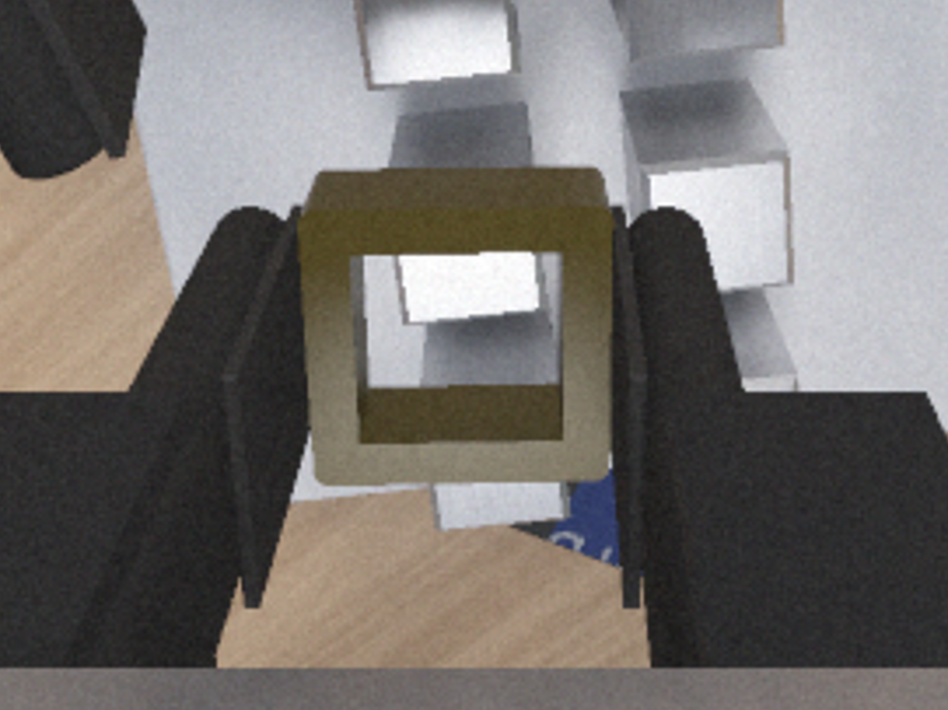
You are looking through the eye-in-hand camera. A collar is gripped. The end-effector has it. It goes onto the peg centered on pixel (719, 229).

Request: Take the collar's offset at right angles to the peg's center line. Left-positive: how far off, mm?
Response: 29.2 mm

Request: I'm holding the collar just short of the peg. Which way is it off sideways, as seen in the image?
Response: Left.

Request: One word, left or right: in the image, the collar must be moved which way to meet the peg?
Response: right

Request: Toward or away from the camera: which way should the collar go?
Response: Away from the camera

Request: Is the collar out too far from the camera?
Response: No

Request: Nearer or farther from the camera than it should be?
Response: nearer

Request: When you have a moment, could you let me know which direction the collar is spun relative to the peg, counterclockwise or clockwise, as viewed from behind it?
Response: Clockwise

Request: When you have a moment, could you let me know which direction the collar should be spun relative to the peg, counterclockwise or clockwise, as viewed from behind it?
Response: Counterclockwise

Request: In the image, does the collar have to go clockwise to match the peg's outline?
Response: No.
